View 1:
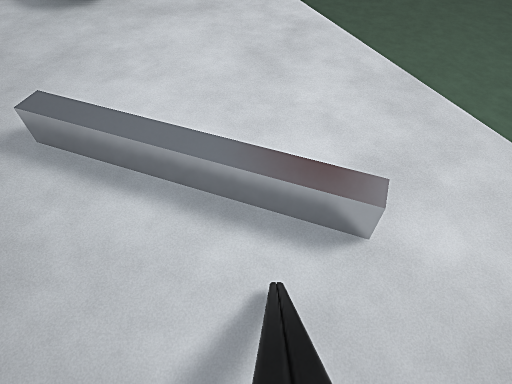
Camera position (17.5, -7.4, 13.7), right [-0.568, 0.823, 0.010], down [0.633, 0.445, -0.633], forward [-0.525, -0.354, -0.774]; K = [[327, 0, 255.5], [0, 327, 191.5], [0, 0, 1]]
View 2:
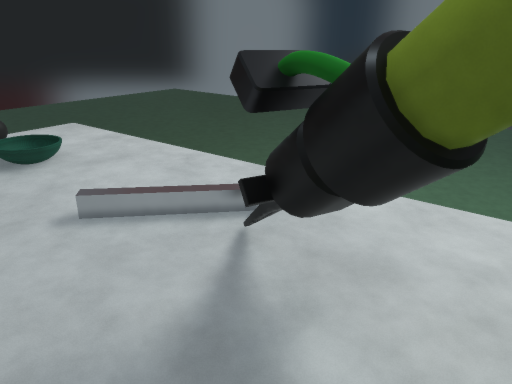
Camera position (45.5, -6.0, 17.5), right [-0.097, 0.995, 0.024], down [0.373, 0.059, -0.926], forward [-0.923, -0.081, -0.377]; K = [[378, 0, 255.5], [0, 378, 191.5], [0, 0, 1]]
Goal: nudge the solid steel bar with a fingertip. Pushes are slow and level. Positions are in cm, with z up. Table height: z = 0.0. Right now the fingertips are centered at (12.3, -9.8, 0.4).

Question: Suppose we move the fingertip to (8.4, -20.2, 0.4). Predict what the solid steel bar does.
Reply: It slides along with almost no turn.
